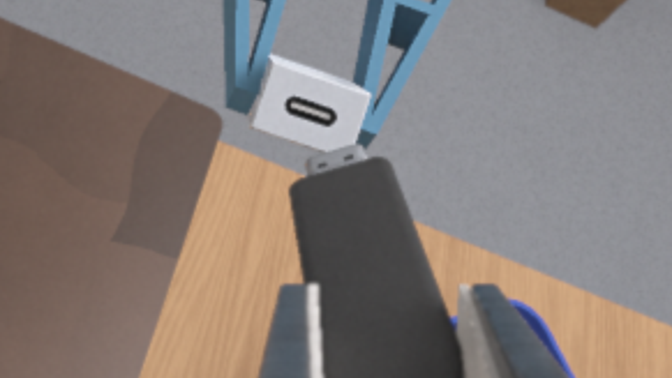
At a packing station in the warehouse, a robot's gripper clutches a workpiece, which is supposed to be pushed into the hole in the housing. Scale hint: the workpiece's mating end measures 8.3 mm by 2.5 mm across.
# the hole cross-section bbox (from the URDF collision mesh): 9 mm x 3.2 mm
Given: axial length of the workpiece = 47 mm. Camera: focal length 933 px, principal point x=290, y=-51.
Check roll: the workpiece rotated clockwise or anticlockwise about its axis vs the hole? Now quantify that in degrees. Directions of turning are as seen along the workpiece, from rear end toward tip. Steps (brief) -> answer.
Across its tip, its midline runs from x=305, y=165 to x=363, y=148
Matched to the hole, that would run from x=306, y=148 to x=362, y=165
So it's rolled about 36° anticlockwise
So: Anticlockwise, 36 degrees

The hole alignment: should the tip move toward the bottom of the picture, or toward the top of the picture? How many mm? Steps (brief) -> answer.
Tip at x=334, y=157, hole at x=310, y=111
Gap along the axis ≈ 25.7 mm
Pushed straight in, it lands at x=314, y=130
Its miss has a component of 18.9 px toward the bottom of the picture
Scale that way ≈ 6.13 px/mm
Offset = 18.9 / 6.13 = 3.1 mm
So: Up, 3.1 mm

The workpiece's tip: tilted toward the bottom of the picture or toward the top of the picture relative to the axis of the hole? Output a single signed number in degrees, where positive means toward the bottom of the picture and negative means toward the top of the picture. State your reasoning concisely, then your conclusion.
Tip at x=334, y=157
30 mm back along its center line: x=372, y=296
If it were straight, that would be at x=371, y=206
The difference has a component of 94.3 px toward the bottom of the picture
At about 9.62 px/mm, that's 94.3 / 9.62 = 9.8 mm
Its rear end leans asin(9.8 / 30) = 19° that way, so its tip points toward the top of the picture
So: -19

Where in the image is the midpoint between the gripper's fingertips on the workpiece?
x=386, y=332

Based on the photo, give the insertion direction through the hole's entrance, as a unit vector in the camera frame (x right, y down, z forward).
[-0.08, 0.05, 1.00]

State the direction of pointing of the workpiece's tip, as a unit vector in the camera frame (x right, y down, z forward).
[-0.09, -0.28, 0.96]
